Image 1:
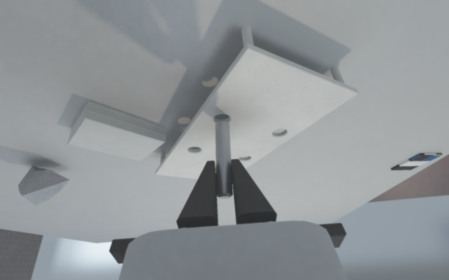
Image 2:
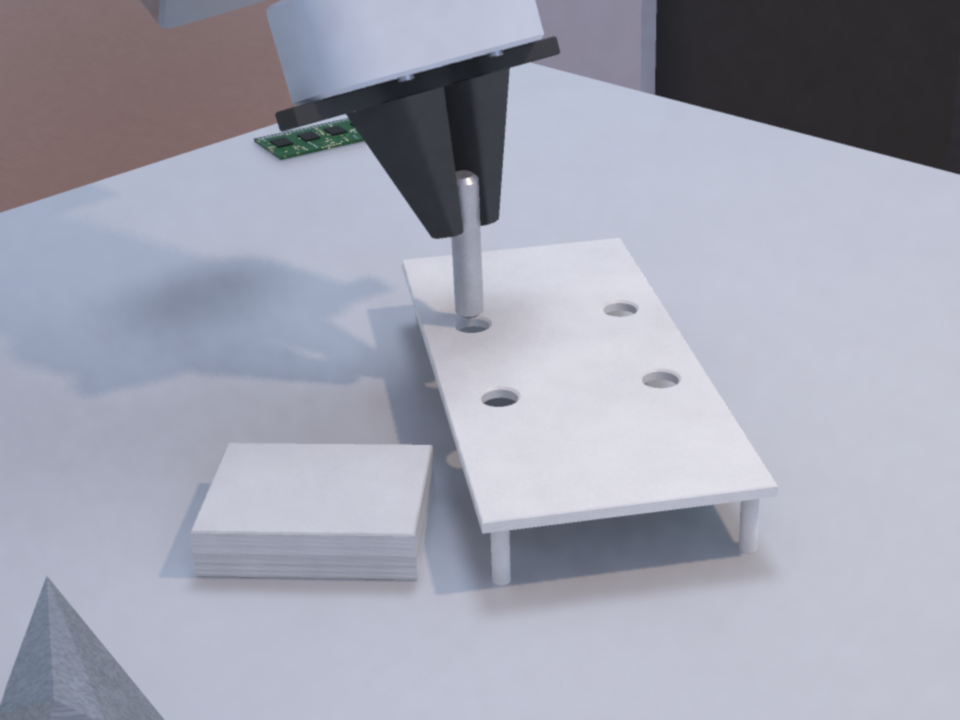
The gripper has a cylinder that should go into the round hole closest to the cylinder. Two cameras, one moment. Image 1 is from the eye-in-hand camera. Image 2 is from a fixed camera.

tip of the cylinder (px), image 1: (222, 122)
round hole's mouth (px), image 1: (222, 119)
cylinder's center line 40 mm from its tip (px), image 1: (224, 181)
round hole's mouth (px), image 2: (472, 324)
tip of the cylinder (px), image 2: (469, 313)
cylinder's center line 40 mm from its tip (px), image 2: (464, 201)
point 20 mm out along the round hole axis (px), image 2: (470, 268)
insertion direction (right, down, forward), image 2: [0.04, 0.88, 0.47]
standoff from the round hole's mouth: 3.3 mm
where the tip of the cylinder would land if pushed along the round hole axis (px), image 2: (470, 322)
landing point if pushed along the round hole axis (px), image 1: (221, 118)
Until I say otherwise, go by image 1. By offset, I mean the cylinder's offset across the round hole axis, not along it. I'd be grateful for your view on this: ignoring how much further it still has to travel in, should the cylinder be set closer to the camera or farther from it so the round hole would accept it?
farther
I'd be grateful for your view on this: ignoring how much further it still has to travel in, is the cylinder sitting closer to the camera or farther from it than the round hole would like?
closer
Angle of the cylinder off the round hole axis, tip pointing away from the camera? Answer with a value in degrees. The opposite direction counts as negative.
-2
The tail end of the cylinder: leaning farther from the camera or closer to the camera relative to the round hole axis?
farther
